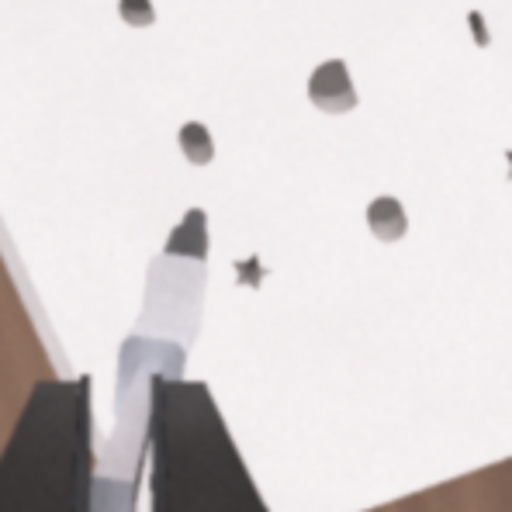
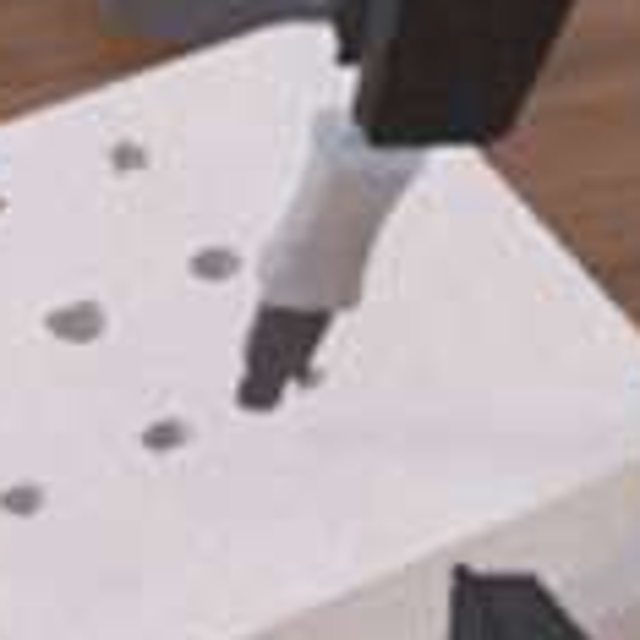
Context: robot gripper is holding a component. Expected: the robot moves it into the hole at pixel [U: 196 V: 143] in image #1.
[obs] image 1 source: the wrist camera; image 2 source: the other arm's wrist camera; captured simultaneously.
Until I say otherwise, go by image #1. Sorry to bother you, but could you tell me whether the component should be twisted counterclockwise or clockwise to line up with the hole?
Counterclockwise
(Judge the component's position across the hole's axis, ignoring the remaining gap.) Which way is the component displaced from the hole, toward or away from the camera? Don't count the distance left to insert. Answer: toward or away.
away
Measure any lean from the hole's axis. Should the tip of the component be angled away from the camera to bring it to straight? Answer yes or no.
yes
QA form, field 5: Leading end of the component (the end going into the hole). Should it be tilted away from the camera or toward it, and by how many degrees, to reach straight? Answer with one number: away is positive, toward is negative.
2°
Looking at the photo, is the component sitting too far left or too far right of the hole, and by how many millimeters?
Too far left, 1.0 mm
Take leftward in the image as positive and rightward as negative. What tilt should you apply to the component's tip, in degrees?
8°
